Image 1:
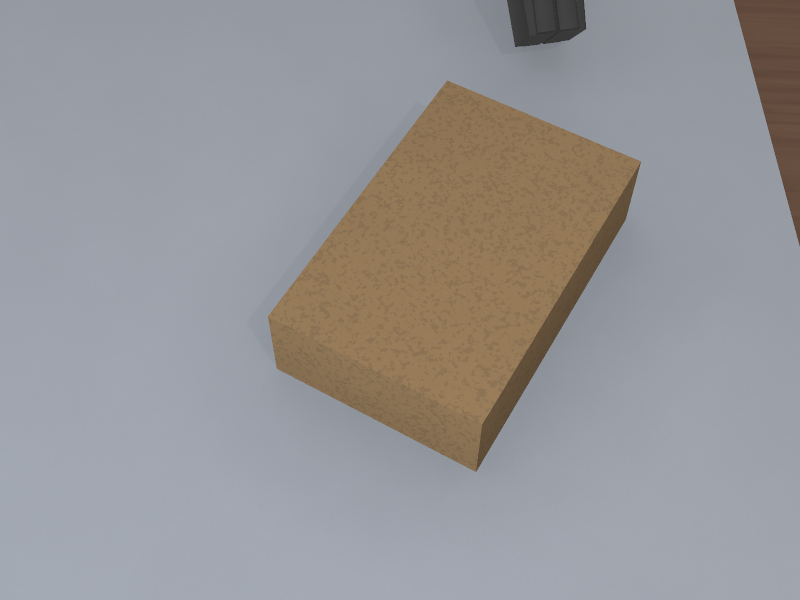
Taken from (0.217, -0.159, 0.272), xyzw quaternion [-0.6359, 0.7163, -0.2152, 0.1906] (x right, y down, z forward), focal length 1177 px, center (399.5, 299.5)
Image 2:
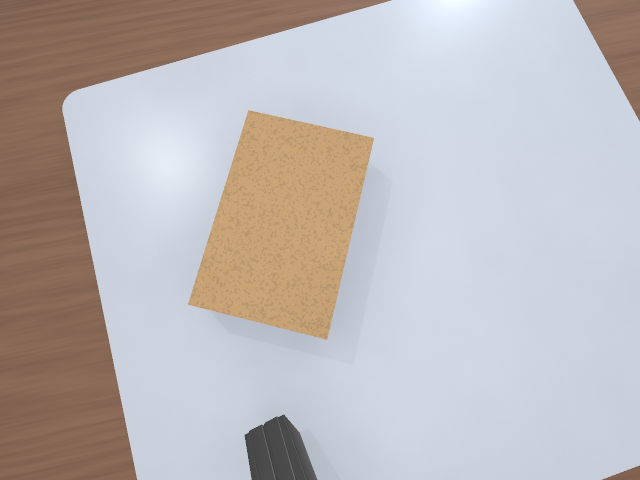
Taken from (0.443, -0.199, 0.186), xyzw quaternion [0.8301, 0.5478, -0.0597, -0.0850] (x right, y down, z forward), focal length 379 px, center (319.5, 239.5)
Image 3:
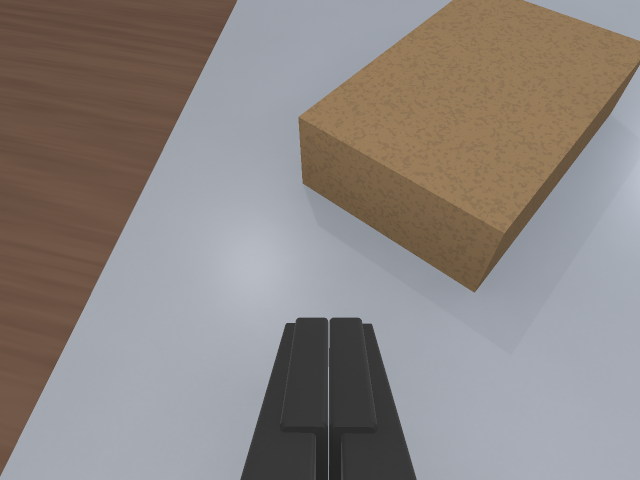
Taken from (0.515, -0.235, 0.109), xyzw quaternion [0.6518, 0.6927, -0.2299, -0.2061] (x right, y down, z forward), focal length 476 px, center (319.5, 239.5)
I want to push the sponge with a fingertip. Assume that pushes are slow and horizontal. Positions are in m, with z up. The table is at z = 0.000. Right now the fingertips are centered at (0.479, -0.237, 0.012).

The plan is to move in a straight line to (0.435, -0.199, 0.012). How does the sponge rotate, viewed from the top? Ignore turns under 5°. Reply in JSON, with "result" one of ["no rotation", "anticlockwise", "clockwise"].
{"result": "anticlockwise"}
